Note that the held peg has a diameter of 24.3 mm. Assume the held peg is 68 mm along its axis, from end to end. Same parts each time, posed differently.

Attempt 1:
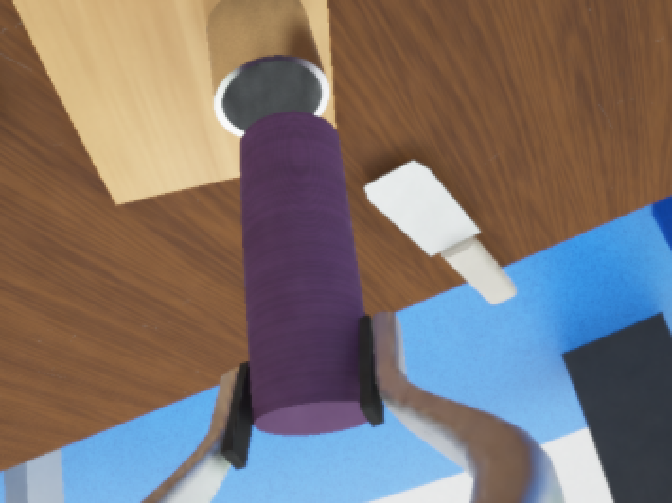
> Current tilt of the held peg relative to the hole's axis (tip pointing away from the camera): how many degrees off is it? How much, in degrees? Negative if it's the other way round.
-2
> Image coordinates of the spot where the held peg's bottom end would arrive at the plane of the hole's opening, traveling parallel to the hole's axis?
(282, 113)

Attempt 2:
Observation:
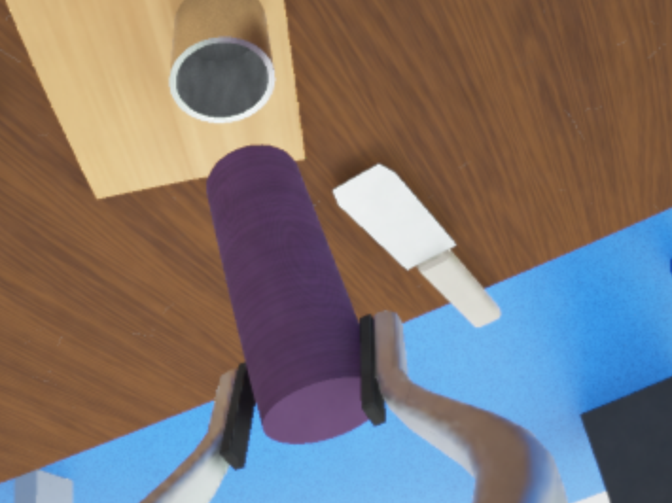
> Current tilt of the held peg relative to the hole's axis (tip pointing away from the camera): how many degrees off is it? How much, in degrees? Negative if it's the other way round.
+4
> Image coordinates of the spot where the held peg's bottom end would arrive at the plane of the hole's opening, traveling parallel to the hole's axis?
(246, 118)

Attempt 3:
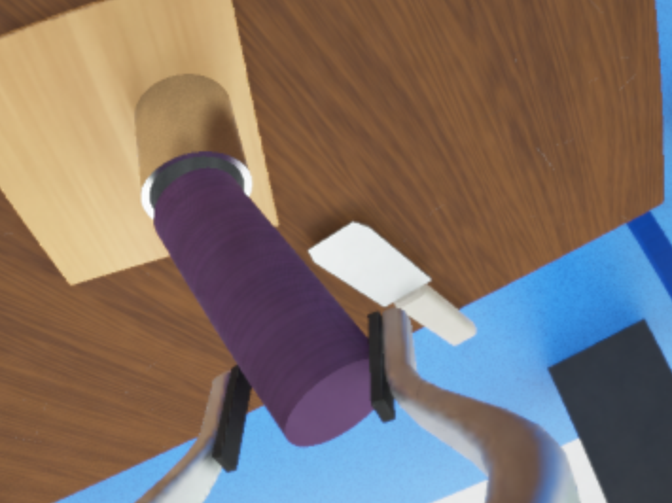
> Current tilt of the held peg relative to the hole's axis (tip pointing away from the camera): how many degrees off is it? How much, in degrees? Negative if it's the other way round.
+10
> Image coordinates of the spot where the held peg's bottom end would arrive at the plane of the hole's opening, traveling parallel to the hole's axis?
(195, 197)

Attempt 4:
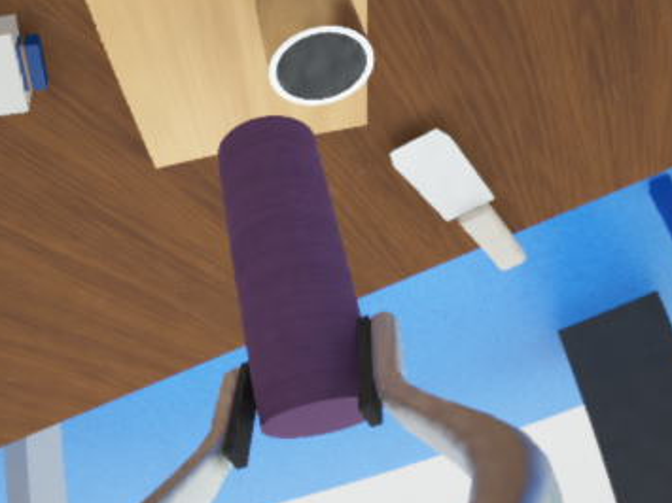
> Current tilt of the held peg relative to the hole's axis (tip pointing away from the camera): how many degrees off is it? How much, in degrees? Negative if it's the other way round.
0
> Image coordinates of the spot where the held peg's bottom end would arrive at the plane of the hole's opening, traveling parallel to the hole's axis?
(253, 80)

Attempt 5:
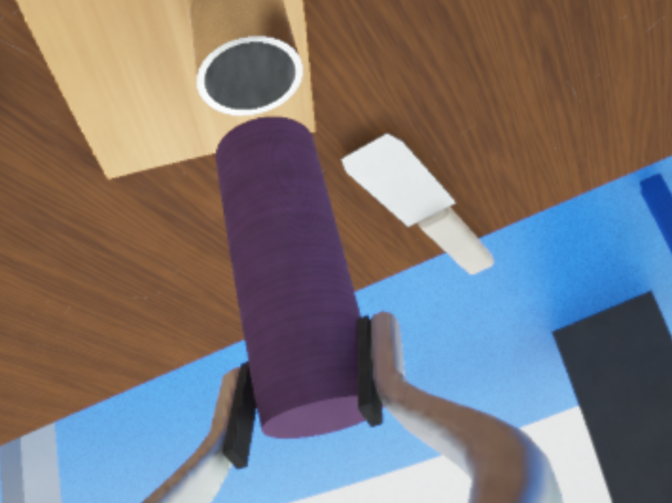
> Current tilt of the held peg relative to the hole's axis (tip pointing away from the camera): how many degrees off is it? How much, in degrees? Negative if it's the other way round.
0
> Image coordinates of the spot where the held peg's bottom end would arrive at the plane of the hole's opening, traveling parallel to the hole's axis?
(250, 77)

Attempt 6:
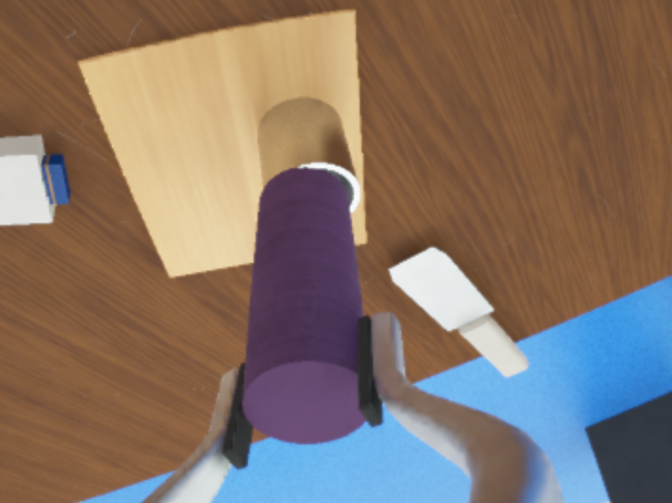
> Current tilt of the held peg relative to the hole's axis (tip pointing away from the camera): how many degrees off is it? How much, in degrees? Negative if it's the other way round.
+14
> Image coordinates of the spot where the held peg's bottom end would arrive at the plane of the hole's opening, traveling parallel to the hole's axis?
(297, 170)

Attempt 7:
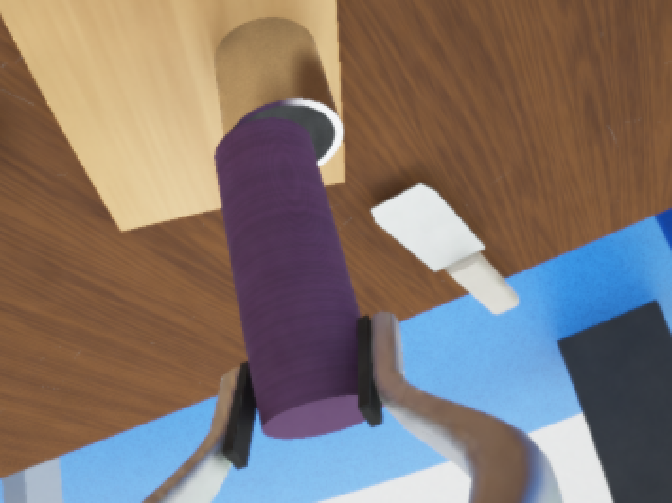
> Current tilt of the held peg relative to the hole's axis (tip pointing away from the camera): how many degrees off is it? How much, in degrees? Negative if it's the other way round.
0
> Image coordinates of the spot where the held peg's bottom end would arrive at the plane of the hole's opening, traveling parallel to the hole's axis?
(263, 152)

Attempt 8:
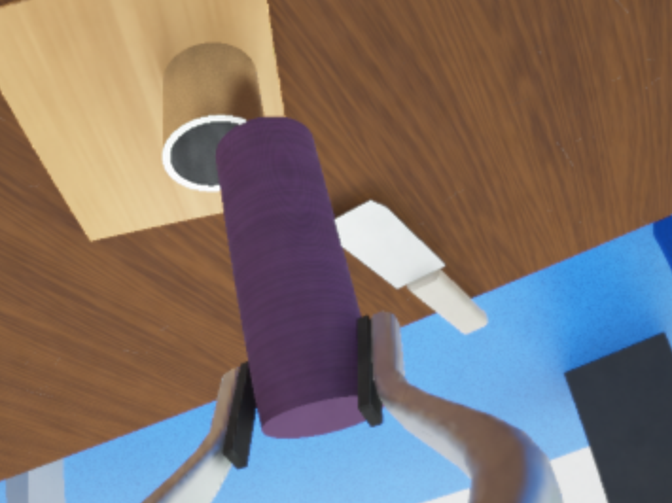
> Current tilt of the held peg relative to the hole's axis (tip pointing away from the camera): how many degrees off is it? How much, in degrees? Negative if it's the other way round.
-3
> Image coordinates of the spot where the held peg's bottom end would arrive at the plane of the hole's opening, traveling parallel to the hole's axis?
(260, 121)
